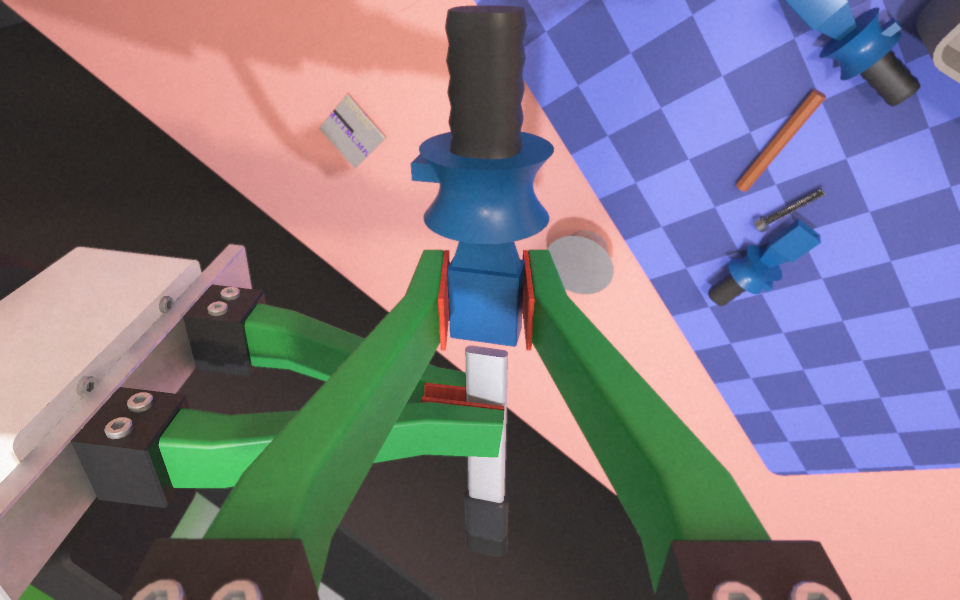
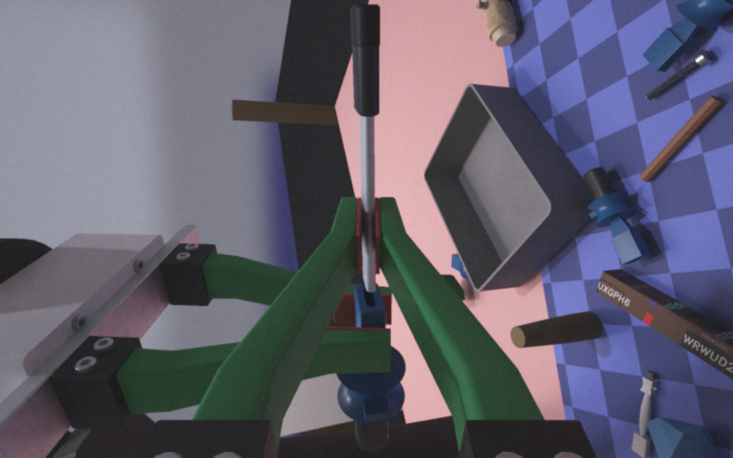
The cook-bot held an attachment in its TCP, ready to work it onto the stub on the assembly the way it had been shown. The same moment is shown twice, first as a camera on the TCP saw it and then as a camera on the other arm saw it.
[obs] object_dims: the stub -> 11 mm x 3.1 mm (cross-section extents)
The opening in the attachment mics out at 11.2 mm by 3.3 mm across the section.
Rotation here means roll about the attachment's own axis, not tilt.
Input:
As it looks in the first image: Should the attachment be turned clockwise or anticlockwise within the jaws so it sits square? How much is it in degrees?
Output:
Anticlockwise, 13 deg
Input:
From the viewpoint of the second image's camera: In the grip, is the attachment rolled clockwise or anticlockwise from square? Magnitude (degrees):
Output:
Anticlockwise, 13 deg
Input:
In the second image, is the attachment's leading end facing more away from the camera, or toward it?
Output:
Toward
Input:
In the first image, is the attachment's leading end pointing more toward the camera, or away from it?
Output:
Away
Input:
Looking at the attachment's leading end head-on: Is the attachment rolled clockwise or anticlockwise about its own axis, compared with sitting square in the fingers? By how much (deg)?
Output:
Anticlockwise, 13 deg
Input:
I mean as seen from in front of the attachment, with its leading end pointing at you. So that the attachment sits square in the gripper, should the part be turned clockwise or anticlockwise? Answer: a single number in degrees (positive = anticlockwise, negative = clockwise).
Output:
-13
